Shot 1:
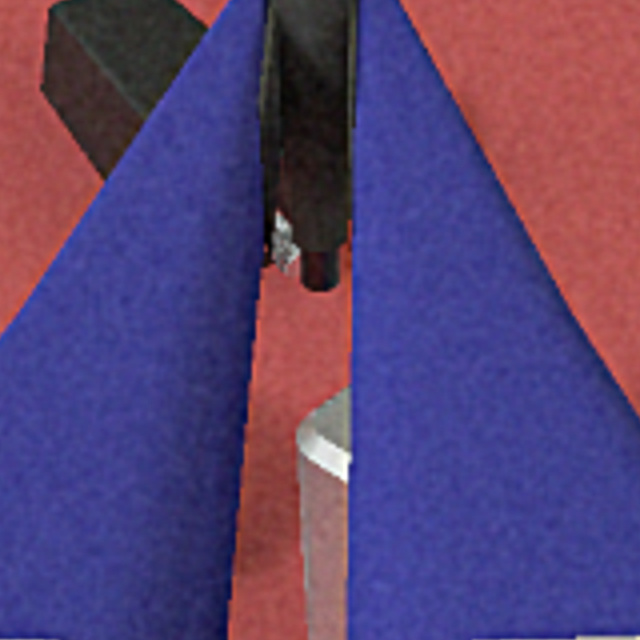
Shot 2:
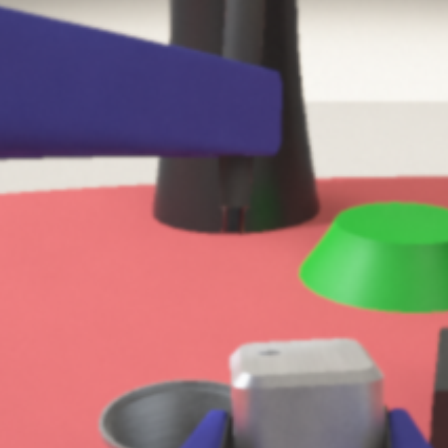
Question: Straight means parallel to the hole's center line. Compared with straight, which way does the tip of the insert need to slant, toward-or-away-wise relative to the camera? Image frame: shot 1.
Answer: Away from the camera

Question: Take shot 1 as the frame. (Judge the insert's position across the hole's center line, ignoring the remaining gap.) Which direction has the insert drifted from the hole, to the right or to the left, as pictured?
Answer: It has drifted to the left.

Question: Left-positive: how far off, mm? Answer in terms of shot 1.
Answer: 9 mm
